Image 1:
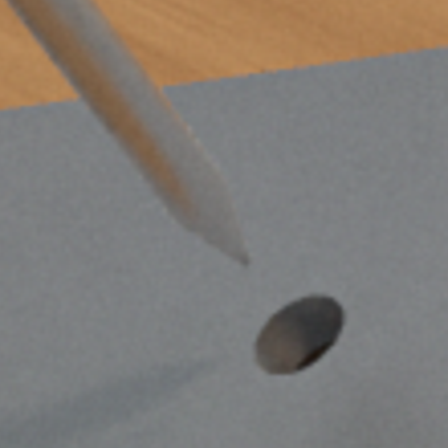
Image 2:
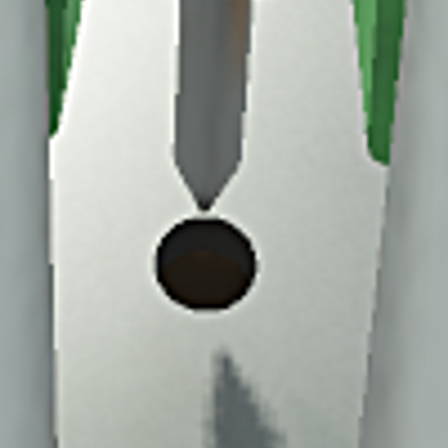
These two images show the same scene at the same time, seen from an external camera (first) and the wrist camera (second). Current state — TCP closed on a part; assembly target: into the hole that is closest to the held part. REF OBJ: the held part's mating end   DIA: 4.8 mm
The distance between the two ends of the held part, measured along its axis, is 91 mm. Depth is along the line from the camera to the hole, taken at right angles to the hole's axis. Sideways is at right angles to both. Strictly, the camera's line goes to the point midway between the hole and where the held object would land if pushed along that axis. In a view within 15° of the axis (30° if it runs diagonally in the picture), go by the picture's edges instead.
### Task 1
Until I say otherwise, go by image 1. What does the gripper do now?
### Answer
It's lined up and straight, so guide it straight in.
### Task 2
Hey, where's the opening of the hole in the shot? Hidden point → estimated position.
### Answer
(298,334)
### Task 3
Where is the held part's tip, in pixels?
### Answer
(246,262)
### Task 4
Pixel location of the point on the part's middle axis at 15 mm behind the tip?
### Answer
(142,123)
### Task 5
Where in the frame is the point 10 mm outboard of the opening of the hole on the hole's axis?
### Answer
(232,247)
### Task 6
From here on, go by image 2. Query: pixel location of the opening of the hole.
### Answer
(205,263)
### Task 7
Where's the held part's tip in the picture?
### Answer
(204,208)
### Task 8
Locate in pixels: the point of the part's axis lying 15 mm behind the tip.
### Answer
(211,91)
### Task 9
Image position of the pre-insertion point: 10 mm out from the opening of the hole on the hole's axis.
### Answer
(210,192)
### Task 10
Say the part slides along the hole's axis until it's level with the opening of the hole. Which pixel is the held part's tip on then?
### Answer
(200,264)
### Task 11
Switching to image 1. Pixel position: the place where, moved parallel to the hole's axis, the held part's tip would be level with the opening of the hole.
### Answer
(298,331)
